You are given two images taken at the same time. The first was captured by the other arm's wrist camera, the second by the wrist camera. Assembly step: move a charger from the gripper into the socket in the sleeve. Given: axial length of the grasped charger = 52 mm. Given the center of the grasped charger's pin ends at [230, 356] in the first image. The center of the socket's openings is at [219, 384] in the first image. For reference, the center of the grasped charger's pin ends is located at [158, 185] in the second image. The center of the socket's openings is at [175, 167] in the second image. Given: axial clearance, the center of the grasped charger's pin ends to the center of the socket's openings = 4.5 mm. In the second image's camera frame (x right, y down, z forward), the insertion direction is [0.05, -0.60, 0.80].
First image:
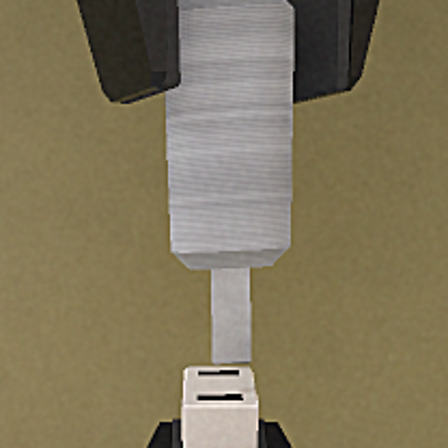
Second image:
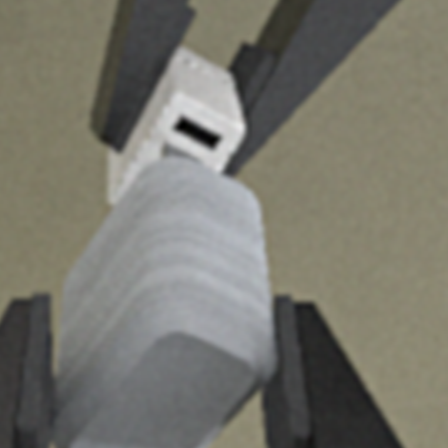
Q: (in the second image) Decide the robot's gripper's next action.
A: Swing the charger's back end 3° right and 6° towards the camera, pivoting on its tip. Shift the charger 2.9 mm right. Then push it straight in.

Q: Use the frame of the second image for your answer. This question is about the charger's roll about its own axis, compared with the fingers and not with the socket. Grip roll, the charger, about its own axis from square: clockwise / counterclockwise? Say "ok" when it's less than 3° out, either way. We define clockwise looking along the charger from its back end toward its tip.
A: clockwise
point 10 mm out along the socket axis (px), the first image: [219, 328]
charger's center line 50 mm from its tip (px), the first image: [226, 23]
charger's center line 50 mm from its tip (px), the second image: [159, 406]
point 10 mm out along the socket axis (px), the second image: [178, 196]
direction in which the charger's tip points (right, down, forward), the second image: [0.08, -0.69, 0.72]
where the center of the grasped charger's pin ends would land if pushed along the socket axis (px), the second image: [156, 173]
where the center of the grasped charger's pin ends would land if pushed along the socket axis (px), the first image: [230, 380]

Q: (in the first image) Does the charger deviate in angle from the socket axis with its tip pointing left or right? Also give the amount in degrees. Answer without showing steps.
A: right, 2°
